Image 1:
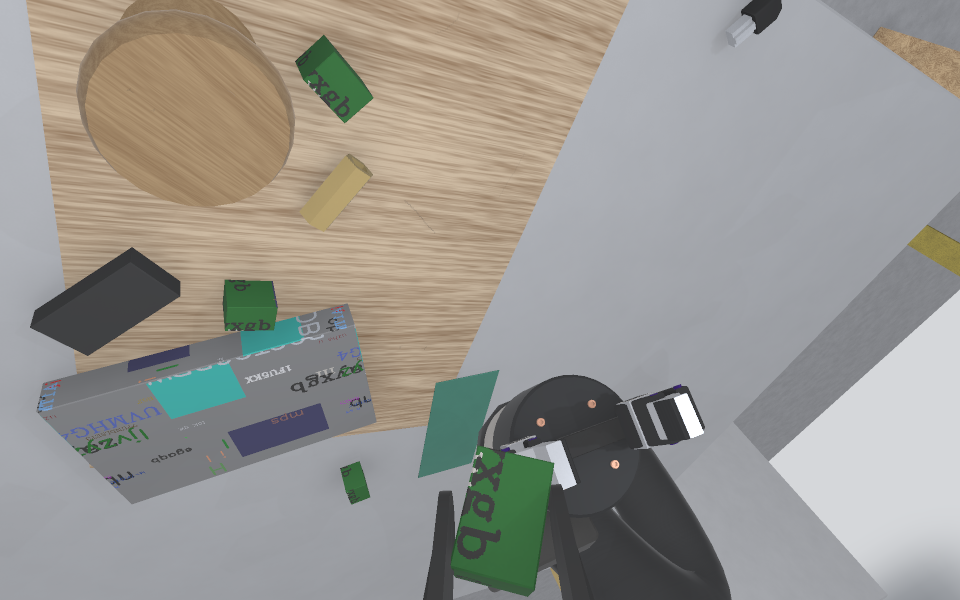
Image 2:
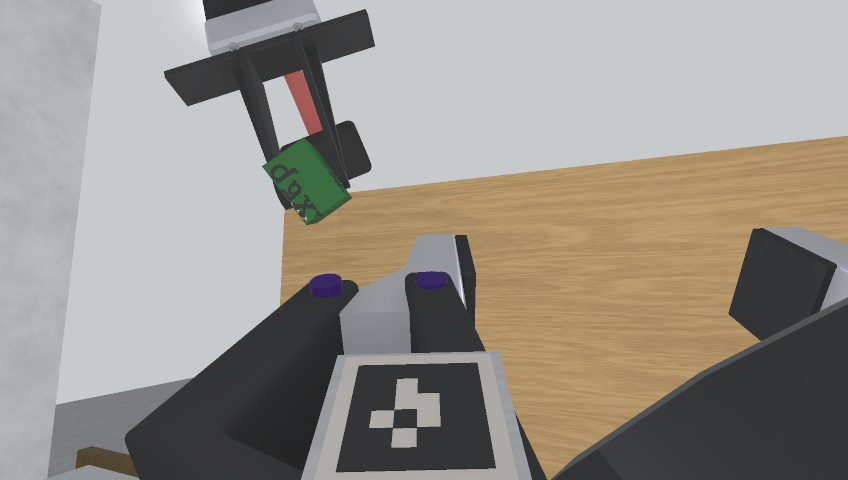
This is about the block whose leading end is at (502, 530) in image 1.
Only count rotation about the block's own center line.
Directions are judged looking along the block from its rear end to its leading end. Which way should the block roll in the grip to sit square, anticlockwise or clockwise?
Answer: anticlockwise
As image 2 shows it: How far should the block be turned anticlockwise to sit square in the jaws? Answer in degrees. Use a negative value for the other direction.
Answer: -15.8
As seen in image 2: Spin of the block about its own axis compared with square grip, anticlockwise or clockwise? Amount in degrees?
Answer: anticlockwise, 15.8°
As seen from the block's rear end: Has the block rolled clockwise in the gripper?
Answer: yes
